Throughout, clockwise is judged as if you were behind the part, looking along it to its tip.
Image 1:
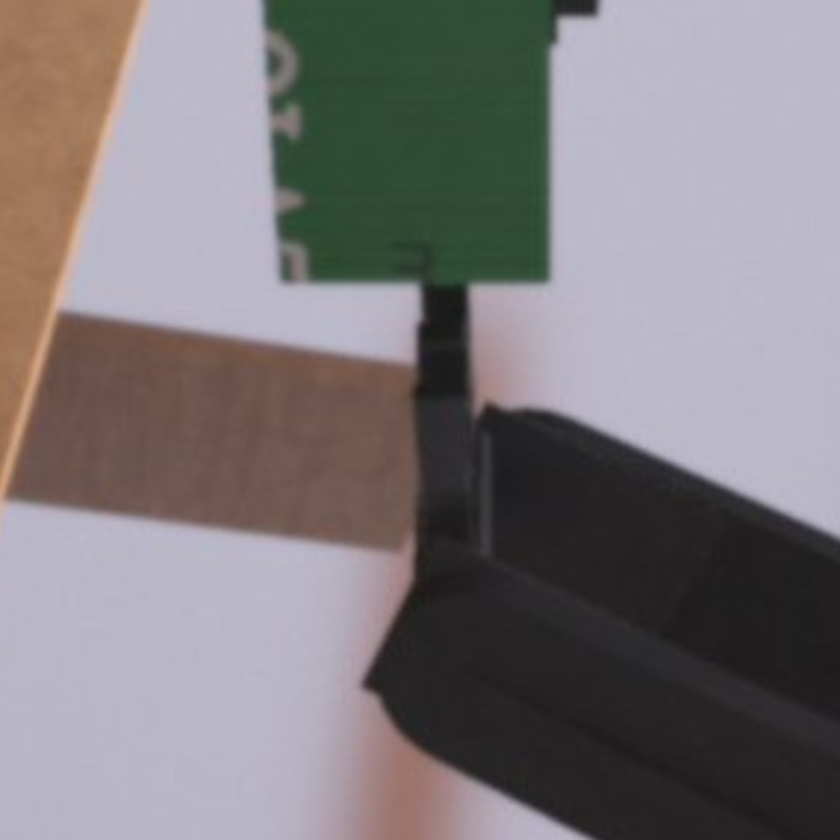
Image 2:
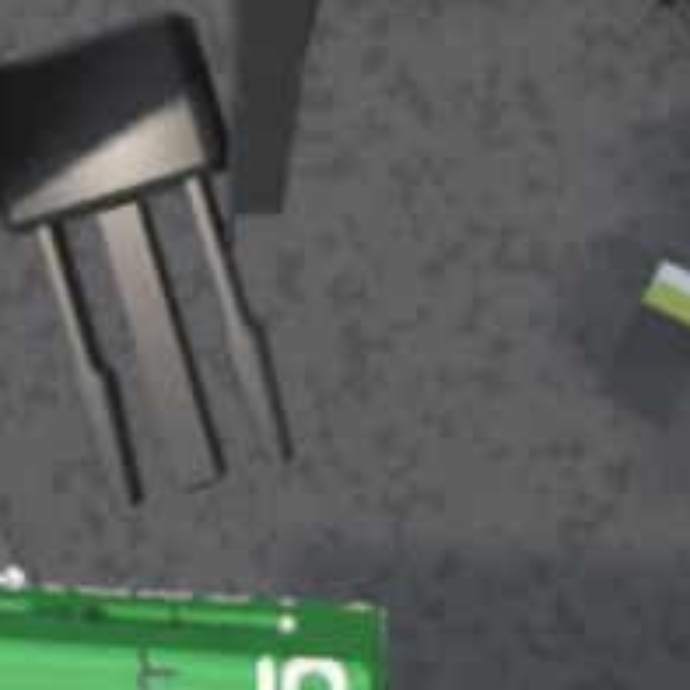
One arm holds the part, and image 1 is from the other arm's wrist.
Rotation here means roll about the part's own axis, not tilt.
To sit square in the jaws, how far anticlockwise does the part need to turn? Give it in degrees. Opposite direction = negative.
11.3
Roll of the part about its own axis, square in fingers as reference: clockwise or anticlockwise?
Clockwise
